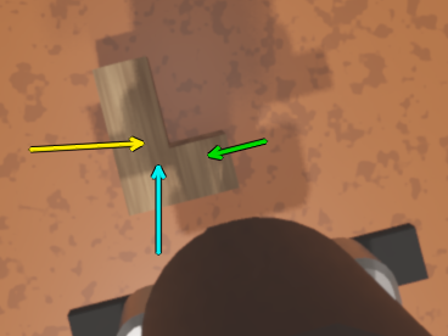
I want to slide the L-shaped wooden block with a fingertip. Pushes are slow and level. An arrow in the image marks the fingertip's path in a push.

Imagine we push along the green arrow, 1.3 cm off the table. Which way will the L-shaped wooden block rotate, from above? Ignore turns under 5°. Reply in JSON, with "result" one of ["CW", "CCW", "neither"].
{"result": "CW"}
